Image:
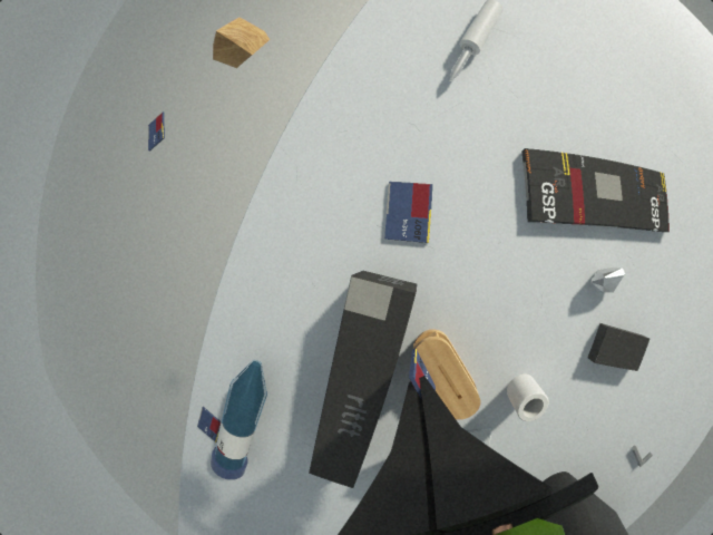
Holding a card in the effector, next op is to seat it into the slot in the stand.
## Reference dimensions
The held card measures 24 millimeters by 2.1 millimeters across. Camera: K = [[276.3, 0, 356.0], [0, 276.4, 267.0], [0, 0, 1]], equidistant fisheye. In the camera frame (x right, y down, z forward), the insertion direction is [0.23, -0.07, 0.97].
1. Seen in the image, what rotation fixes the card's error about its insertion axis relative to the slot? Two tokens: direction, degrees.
anticlockwise 4.9
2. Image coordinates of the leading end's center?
[424, 367]
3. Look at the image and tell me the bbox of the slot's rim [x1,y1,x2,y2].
[437, 364, 462, 399]
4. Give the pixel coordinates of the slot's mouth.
[450, 382]
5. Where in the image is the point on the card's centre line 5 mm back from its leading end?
[424, 371]
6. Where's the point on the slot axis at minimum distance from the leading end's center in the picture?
[450, 382]
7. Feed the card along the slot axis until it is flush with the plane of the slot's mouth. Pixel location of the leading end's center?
[424, 367]
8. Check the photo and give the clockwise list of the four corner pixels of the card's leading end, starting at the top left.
[412, 349], [415, 347], [435, 385], [431, 386]
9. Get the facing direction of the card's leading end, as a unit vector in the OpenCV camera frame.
[0.23, -0.07, 0.97]
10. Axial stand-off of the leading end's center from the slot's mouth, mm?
0 mm
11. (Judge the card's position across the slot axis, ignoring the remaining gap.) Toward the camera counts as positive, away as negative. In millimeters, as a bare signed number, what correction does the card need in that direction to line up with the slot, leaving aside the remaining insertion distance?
-11
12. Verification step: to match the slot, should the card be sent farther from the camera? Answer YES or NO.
YES
